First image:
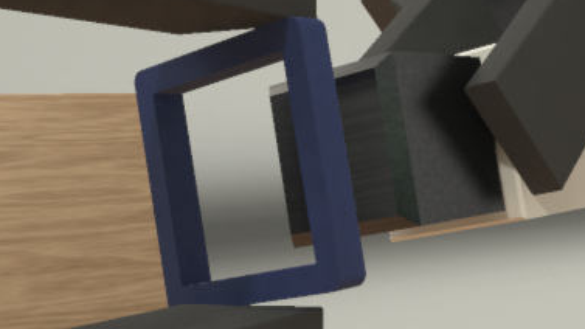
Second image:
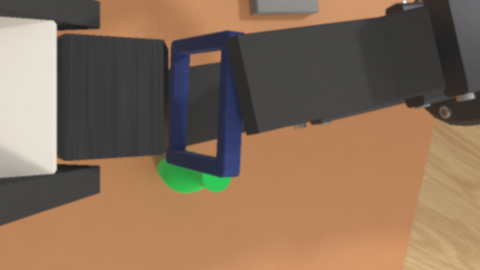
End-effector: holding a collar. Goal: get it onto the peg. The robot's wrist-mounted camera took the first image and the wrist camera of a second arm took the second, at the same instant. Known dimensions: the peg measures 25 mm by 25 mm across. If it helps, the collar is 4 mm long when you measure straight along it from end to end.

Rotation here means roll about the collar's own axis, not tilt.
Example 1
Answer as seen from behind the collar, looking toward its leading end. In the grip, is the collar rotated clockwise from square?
no
